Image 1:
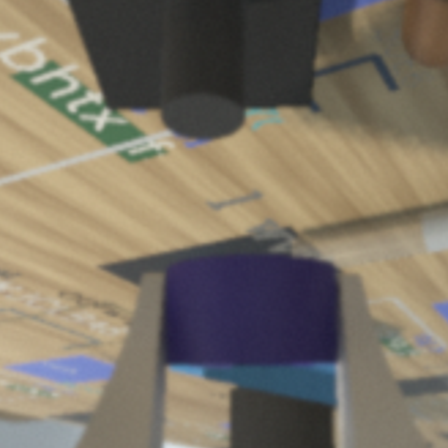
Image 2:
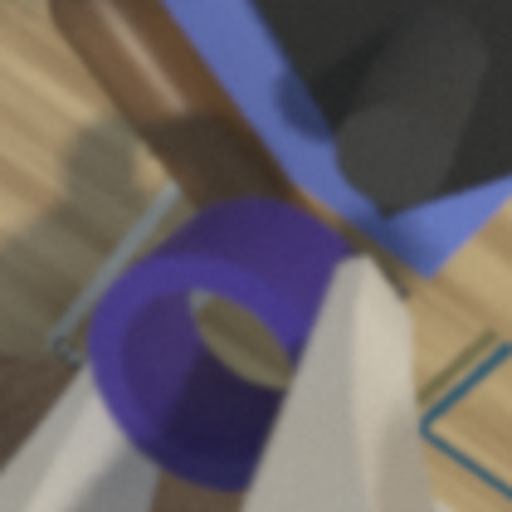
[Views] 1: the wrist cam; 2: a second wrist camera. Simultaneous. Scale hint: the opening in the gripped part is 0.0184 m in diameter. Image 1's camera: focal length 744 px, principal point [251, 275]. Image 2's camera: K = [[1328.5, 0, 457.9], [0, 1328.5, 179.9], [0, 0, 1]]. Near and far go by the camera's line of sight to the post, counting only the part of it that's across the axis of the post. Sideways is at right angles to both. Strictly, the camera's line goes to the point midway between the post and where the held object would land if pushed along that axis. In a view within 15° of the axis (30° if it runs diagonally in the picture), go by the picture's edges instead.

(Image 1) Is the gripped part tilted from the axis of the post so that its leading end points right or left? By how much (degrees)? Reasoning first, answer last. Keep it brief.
Leading end at [251, 267]
10 mm back along its center line: [252, 333]
If it were straight, that would be at [251, 331]
The difference has a component of 0.9 px right
At about 6.73 px/mm, that's 0.9 / 6.73 = 0.1 mm
Its back end leans asin(0.1 / 10) = 1° that way, so its leading end points left
Answer: Left, 1°

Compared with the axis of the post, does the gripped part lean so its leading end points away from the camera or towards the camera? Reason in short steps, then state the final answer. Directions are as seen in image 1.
If it were straight, the gripped part would be seen about 69° from end-on
It's seen about 81° from end-on
Its back end leans 81 - 69 = 12° away from the camera, so its leading end points towards the camera
Answer: Towards
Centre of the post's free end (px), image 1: [203, 118]
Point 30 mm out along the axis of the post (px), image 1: [199, 291]
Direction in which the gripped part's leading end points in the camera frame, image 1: [-0.01, -0.99, 0.14]
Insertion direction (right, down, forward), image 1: [-0.01, -0.94, 0.34]
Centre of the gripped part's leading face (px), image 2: [269, 310]
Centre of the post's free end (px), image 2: [389, 158]
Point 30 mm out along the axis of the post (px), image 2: [320, 312]
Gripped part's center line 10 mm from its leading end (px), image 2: [228, 354]
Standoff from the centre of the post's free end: 26.3 mm
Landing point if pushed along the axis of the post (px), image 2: [336, 178]
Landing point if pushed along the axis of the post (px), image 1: [250, 117]
